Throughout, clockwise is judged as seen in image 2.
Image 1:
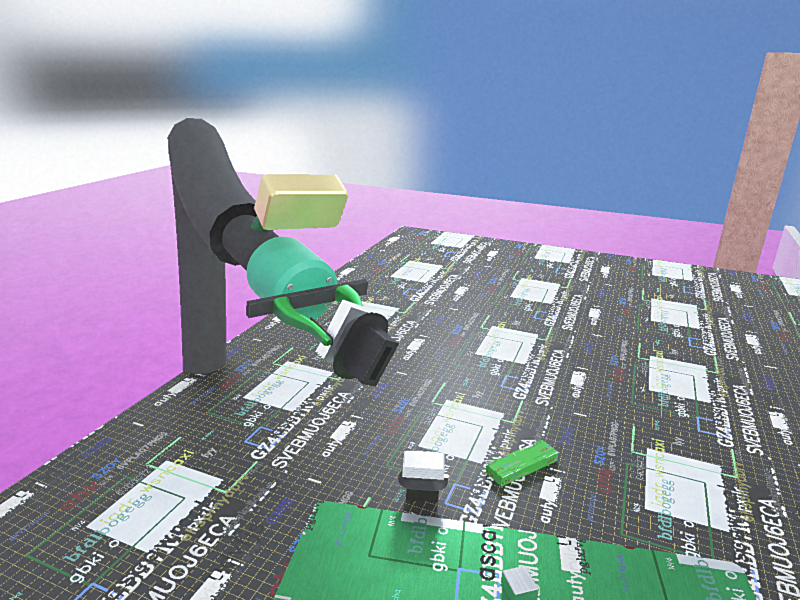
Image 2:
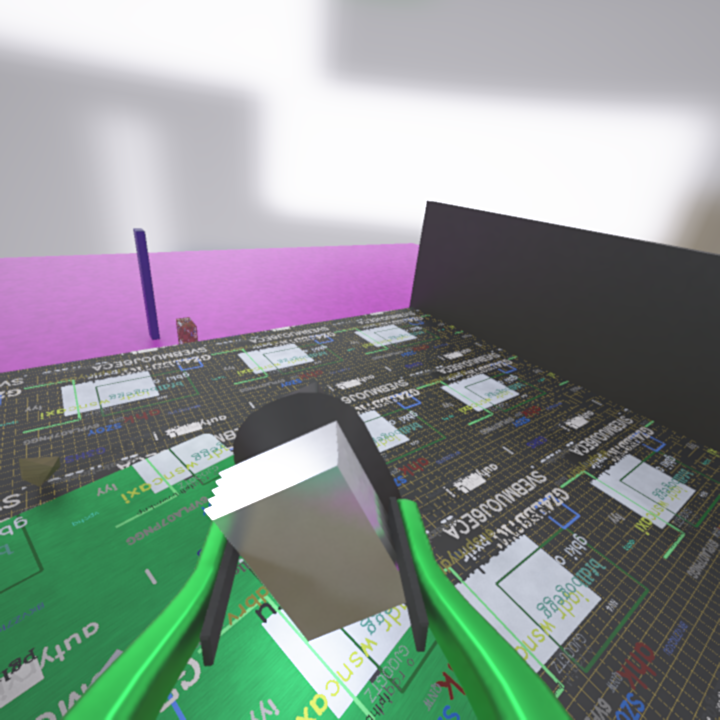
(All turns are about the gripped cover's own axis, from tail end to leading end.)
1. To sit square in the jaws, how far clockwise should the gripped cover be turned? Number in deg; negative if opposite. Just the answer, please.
27
